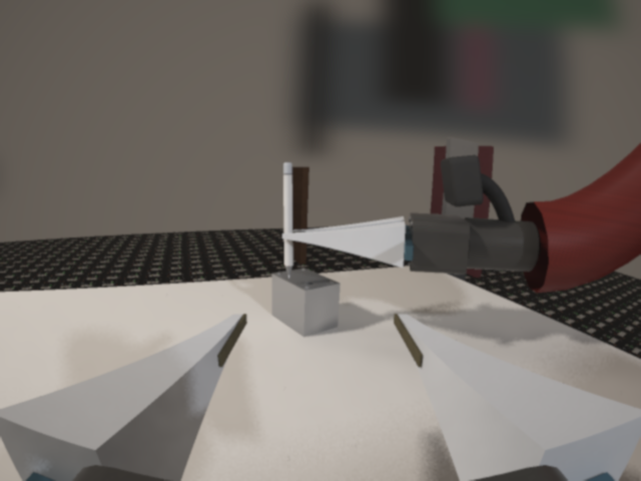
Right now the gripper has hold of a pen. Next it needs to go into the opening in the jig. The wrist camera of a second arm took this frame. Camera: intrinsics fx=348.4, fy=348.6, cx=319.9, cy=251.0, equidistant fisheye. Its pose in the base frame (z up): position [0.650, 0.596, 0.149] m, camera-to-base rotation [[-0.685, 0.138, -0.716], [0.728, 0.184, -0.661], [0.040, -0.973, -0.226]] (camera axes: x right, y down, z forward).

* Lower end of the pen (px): (289,277)
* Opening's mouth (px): (309,283)
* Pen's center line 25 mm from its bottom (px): (288,251)
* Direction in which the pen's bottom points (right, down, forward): [0.00, 0.98, 0.22]
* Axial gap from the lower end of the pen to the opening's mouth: 0.0060 m
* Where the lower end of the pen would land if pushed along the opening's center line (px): (289,284)

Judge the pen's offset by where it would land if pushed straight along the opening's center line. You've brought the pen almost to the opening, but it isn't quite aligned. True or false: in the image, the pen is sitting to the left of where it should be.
True

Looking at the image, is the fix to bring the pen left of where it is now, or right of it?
The fix is to bring it right.

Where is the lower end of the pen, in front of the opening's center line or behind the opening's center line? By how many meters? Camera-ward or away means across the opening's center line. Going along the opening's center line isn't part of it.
Can't tell exactly from this view: probably between 0.0090 m in front and 0.0030 m behind. A closer look or another angle would help.

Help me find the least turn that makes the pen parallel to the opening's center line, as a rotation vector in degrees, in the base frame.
[-2, -1, 0]

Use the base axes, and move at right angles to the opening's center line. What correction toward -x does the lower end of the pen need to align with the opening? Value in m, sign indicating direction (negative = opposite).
0.0167

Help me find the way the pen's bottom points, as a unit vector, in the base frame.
[-0.02, 0.03, -1.00]

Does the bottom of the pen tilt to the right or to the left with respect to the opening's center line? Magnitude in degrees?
Right, 2°

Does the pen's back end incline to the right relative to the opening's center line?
No

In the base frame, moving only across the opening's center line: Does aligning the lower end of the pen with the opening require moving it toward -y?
No
